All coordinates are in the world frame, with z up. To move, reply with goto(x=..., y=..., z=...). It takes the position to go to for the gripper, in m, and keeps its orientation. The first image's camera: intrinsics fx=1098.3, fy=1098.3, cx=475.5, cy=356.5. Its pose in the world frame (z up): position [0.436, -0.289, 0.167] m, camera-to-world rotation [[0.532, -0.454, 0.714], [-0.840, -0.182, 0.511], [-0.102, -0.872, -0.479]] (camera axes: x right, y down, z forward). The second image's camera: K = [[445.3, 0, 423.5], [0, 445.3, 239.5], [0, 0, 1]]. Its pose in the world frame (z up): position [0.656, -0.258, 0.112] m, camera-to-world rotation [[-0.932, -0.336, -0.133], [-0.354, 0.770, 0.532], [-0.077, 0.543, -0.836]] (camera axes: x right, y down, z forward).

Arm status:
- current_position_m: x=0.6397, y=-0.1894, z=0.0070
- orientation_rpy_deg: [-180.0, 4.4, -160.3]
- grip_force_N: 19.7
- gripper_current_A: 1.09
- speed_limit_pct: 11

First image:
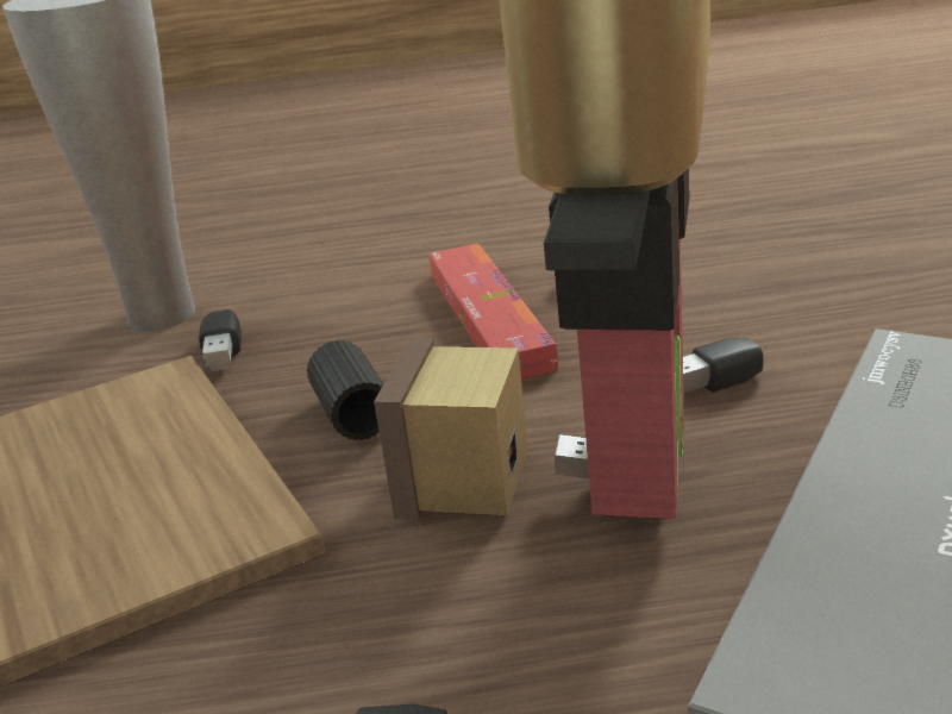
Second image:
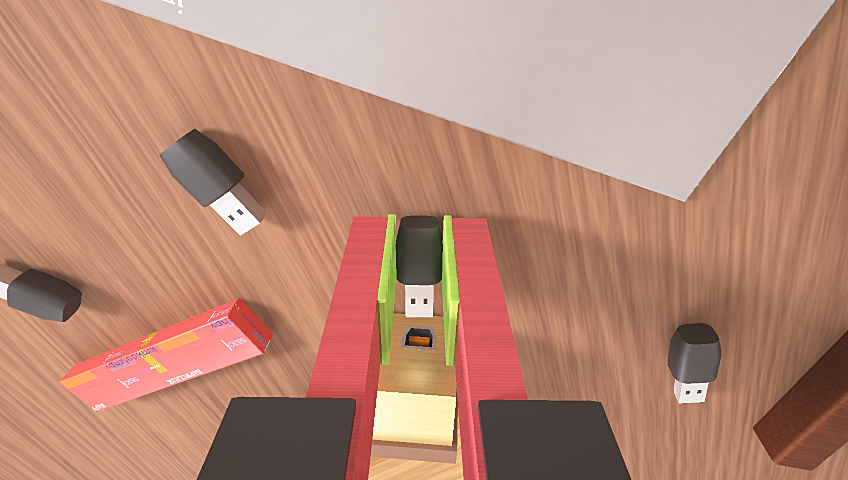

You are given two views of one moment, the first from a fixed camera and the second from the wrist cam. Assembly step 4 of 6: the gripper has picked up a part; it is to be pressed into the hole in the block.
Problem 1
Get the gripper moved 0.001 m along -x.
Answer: goto(x=0.6387, y=-0.1894, z=0.0070)
